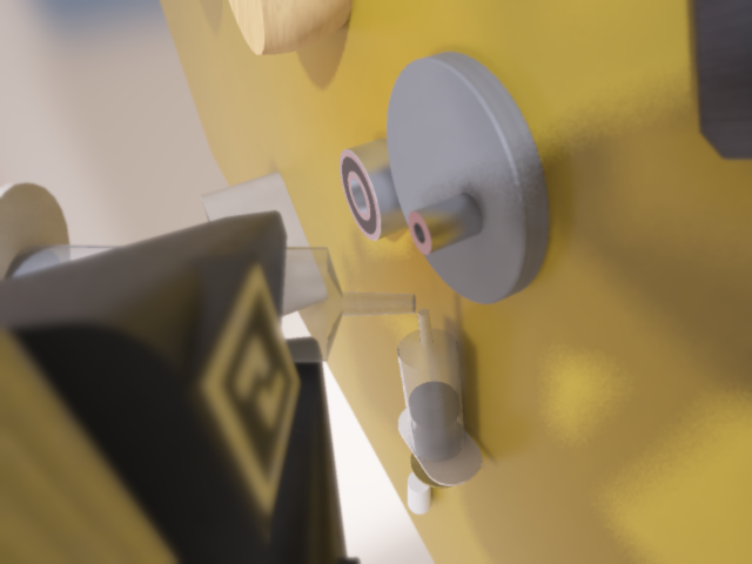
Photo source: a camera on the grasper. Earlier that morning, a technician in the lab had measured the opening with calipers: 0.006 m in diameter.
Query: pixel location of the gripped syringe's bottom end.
[414, 303]
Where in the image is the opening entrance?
[419, 233]
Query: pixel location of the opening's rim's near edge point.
[423, 230]
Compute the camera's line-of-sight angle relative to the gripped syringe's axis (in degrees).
81
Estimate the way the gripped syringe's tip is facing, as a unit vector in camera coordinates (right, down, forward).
[1.00, 0.00, 0.09]
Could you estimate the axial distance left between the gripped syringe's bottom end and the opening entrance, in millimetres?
17.3
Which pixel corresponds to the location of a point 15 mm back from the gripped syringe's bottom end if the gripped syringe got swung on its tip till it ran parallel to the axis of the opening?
[348, 331]
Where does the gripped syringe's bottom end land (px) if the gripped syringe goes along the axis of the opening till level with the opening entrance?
[483, 274]
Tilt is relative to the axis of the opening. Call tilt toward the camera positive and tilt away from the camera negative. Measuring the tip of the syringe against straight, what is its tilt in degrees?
+11°
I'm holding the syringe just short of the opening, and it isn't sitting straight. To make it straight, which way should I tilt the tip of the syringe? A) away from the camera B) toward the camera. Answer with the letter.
A
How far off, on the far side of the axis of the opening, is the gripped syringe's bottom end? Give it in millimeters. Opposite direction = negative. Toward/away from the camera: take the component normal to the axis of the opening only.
-24.8
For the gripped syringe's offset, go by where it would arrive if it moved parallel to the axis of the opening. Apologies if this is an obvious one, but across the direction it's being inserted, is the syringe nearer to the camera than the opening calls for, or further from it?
nearer
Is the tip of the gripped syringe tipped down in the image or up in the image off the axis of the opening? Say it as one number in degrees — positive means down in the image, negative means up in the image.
22
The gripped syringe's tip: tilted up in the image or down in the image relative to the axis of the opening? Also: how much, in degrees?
22° down
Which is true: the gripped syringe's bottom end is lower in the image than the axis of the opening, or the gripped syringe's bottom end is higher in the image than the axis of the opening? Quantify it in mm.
14.8 mm lower
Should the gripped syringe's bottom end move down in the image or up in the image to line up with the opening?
Up
